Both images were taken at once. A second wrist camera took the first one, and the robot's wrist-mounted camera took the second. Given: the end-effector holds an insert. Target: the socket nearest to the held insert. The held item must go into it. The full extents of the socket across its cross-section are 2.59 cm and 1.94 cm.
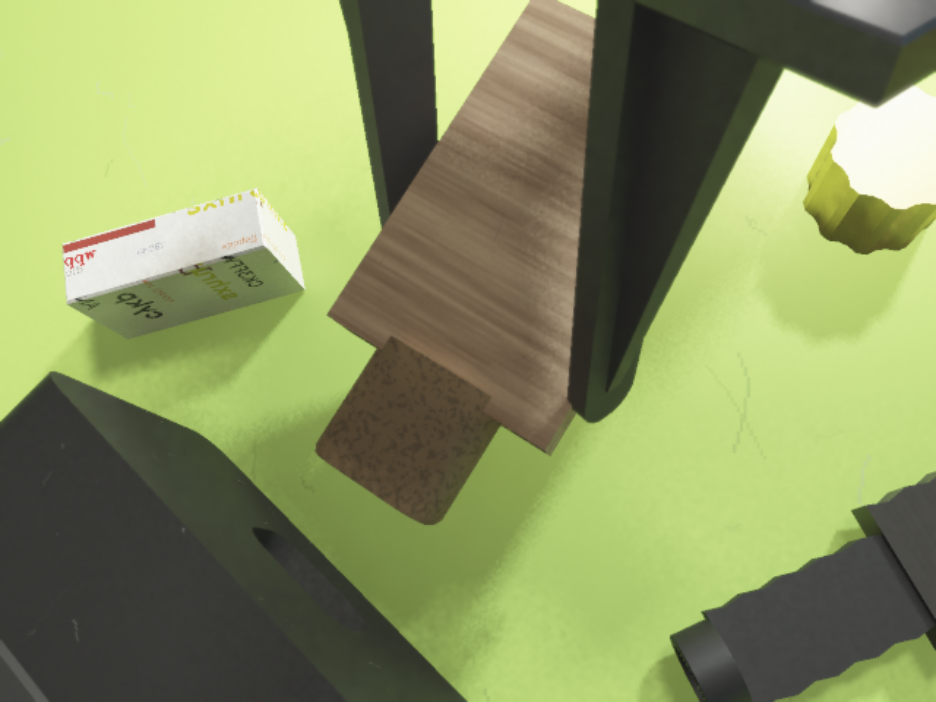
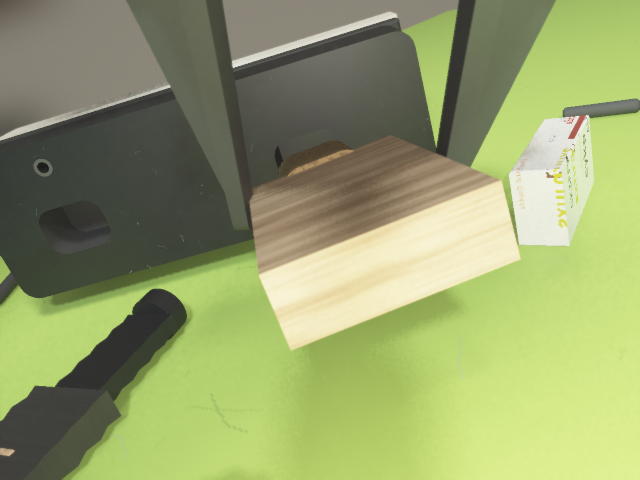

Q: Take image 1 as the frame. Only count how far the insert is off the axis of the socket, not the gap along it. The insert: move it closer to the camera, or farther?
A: Closer

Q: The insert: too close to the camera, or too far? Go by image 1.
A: Too far

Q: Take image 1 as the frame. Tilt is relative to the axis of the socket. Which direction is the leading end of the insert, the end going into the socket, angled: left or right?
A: right

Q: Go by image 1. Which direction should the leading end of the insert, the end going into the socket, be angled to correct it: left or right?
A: left

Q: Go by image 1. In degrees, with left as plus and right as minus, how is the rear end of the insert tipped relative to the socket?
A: +10°

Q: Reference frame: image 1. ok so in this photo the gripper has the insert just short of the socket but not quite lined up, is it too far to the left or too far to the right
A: too far to the left

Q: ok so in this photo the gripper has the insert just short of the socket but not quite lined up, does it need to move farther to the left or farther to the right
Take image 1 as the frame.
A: farther to the right

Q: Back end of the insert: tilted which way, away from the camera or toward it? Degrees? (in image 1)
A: Toward the camera, 3°

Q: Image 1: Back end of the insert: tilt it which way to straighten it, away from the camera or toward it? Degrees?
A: Away from the camera, 3°
